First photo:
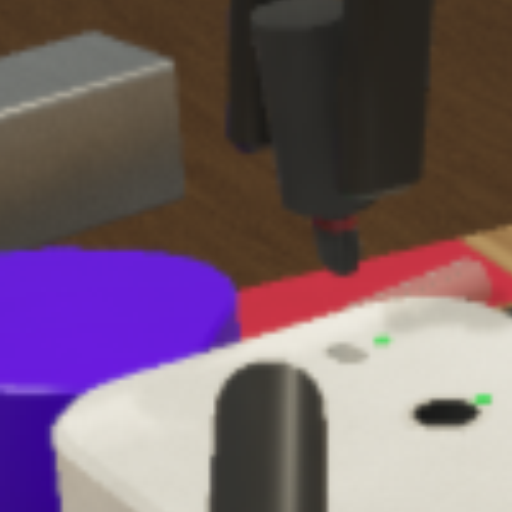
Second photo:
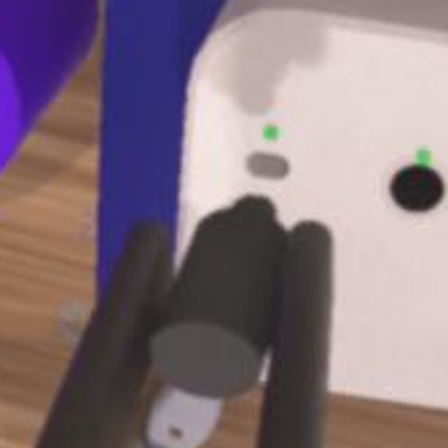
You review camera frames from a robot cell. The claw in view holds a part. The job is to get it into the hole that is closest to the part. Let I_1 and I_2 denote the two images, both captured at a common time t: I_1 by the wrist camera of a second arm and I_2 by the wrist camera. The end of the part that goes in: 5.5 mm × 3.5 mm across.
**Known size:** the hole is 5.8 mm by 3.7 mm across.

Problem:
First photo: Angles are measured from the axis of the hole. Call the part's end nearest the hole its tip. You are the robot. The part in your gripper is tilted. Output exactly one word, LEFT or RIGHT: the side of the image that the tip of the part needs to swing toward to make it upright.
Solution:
LEFT
